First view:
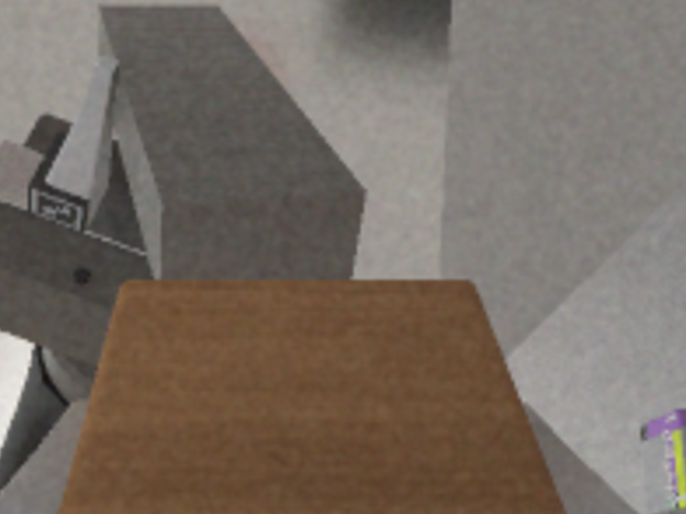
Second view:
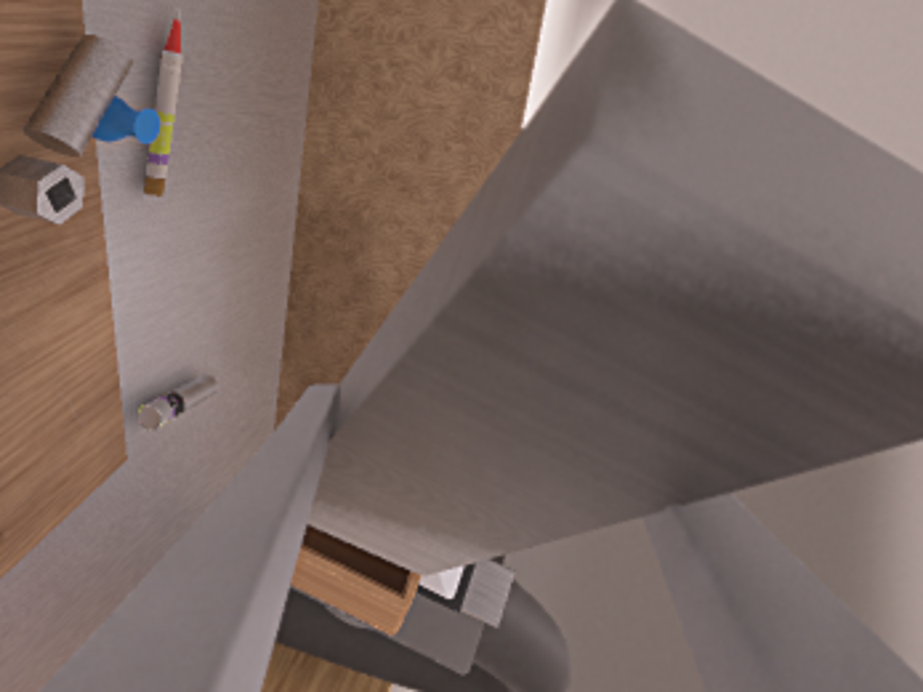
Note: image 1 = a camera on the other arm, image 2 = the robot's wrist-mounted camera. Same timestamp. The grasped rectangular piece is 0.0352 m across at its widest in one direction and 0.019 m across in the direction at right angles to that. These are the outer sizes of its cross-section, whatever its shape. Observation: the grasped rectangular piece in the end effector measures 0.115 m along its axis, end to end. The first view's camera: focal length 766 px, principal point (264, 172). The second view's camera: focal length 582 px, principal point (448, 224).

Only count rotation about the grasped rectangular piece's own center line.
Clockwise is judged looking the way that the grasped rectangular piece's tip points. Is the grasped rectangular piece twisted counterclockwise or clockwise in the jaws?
Clockwise
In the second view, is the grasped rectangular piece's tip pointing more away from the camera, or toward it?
Away
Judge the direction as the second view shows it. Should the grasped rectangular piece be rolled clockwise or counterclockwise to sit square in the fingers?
Counterclockwise
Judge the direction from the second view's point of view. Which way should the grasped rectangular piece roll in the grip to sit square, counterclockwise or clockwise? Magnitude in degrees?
Counterclockwise, 17.0°
